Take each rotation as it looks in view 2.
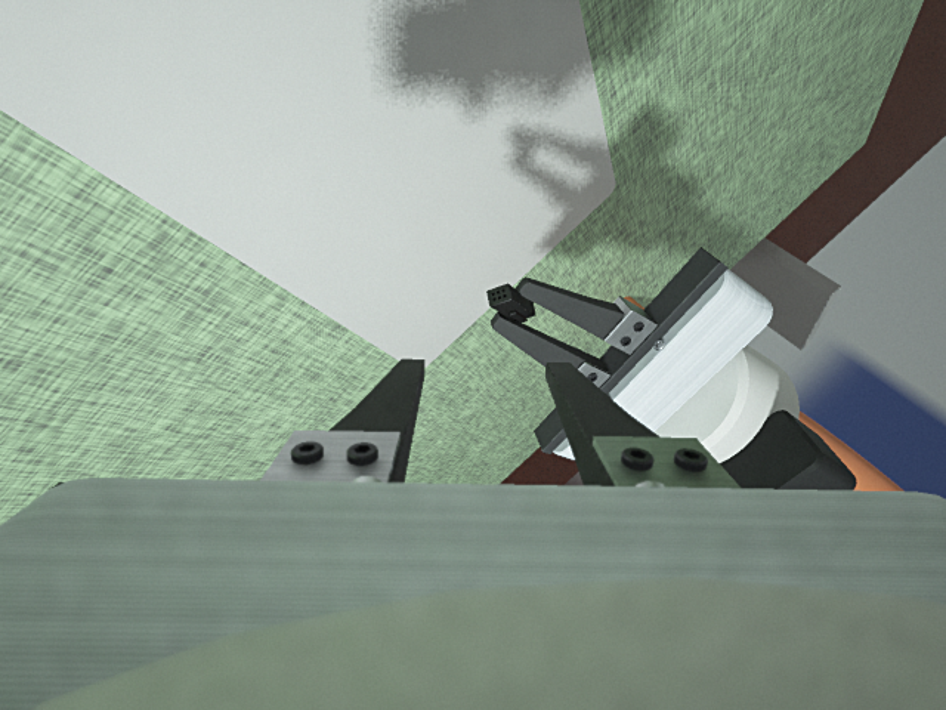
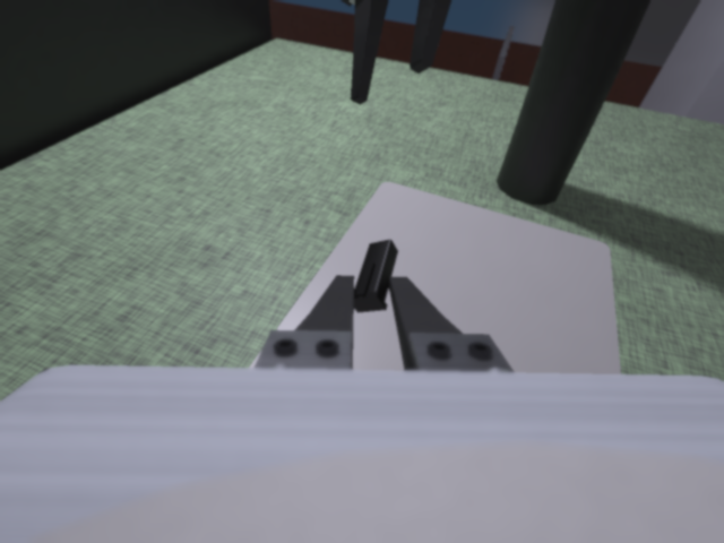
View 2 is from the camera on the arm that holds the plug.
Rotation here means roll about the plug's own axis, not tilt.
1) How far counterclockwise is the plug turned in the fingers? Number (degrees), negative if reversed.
30
